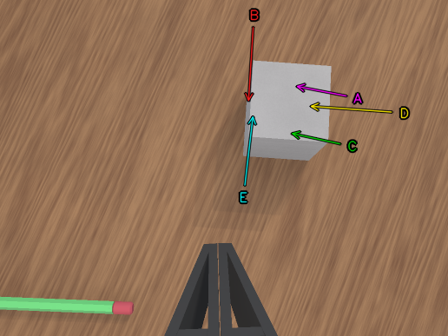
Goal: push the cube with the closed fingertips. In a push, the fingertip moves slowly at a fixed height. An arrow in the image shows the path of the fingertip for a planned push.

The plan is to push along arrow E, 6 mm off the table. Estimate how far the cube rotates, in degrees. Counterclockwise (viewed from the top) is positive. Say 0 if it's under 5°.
-39
